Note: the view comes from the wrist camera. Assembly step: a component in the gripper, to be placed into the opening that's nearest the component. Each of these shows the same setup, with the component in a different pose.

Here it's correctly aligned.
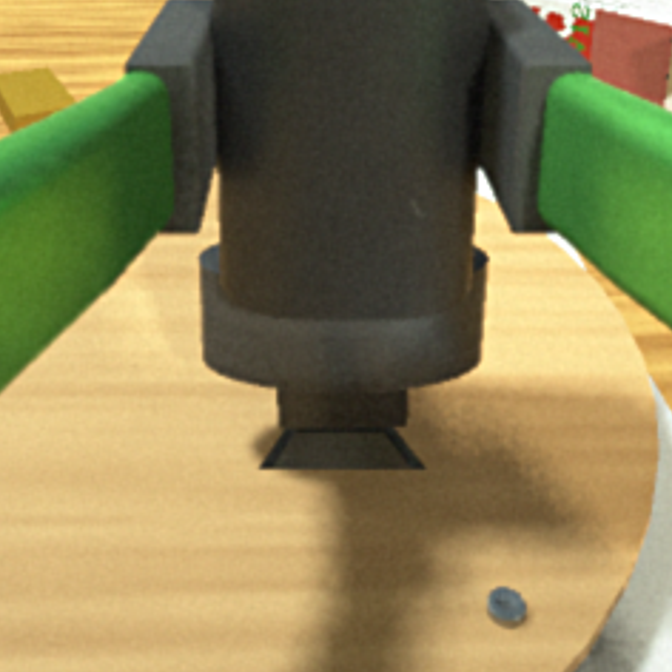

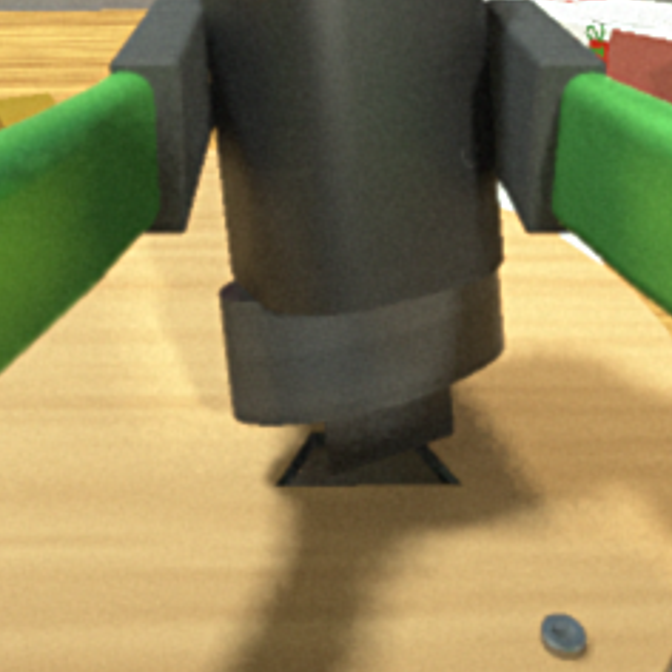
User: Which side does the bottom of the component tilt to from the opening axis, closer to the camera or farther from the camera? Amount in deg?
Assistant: closer, 7°
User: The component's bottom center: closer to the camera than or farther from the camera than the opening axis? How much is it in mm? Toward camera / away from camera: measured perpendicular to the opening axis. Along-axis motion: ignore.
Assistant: farther, 1.5 mm
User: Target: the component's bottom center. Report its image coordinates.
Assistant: x=382, y=443

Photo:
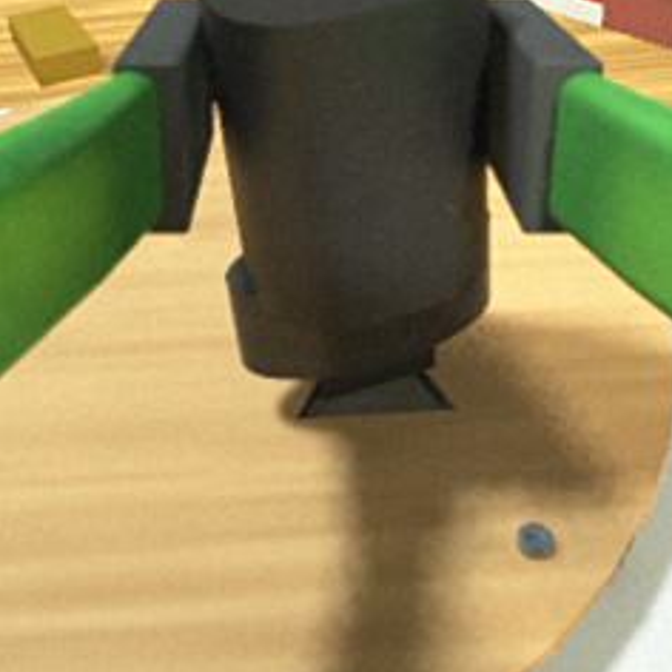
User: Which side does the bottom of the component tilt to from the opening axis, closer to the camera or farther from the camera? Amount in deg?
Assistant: farther, 5°
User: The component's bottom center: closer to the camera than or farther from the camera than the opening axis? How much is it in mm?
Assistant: farther, 2.1 mm
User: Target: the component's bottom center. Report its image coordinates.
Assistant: x=372, y=368
